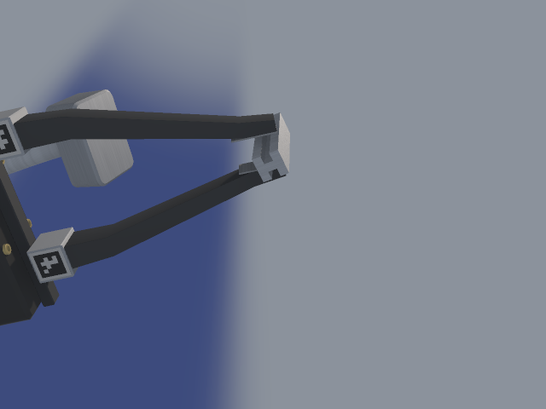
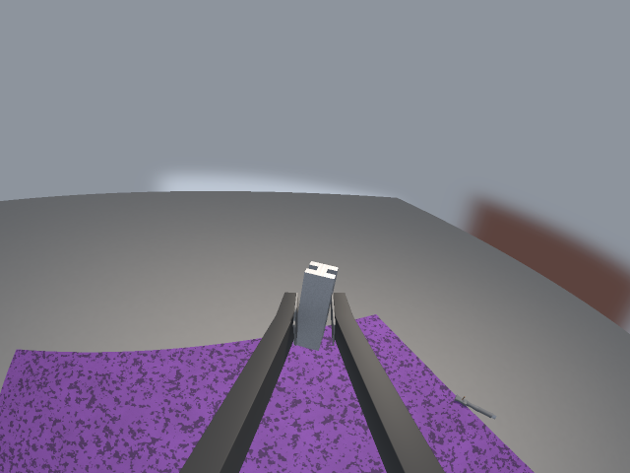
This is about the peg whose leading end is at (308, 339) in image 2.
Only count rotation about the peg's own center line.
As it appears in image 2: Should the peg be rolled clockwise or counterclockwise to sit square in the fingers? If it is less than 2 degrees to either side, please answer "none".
Counterclockwise
